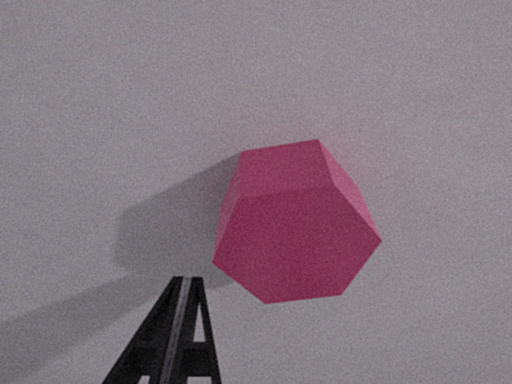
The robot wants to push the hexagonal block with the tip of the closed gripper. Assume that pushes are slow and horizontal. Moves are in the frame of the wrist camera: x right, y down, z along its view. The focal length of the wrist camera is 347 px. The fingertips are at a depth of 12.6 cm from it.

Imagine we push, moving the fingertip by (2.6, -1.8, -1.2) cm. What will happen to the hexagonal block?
It slides along with almost no turn.
